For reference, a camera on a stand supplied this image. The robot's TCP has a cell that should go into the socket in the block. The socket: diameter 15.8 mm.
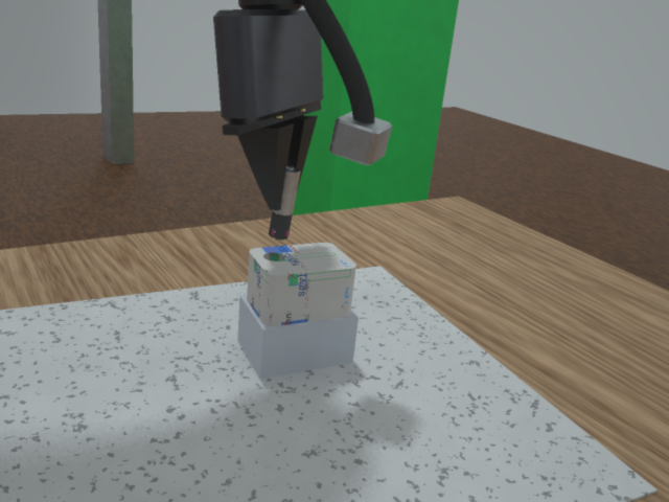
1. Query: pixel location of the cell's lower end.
(278, 235)
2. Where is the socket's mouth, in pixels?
(274, 256)
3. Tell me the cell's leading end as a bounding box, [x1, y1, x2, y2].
[268, 231, 288, 240]
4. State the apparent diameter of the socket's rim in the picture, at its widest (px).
22 px
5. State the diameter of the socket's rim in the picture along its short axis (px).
9 px
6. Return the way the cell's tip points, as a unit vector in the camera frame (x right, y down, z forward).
[-0.19, 0.90, 0.39]
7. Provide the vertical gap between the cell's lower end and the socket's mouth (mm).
18 mm
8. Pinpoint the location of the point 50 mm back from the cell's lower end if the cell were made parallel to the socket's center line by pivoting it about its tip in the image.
(283, 167)
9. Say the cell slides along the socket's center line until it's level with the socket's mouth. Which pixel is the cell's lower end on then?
(276, 258)
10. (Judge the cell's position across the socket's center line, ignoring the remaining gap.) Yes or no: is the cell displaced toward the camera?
Yes
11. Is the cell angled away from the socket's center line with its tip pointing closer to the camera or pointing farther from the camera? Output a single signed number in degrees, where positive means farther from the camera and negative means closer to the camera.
2
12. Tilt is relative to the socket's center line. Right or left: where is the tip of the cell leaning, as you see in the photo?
left
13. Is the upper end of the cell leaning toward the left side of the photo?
No
